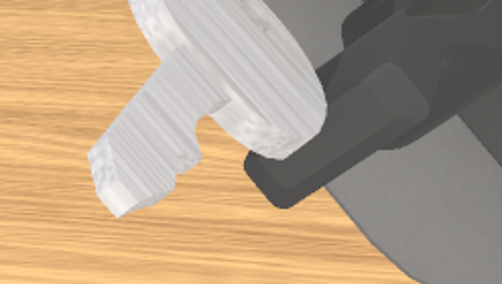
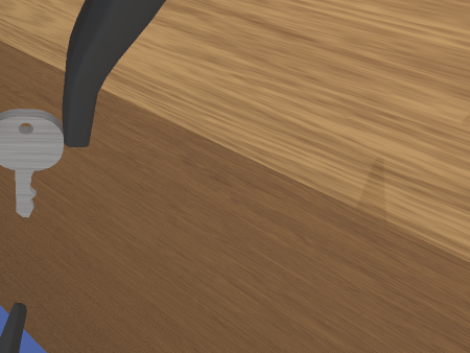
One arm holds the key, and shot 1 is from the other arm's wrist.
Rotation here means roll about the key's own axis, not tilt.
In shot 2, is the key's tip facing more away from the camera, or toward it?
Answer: away

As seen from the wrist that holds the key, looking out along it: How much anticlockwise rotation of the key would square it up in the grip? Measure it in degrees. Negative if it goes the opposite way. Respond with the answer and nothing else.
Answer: 2

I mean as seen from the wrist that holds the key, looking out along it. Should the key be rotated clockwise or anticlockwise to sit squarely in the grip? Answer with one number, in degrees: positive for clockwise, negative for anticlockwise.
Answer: -2
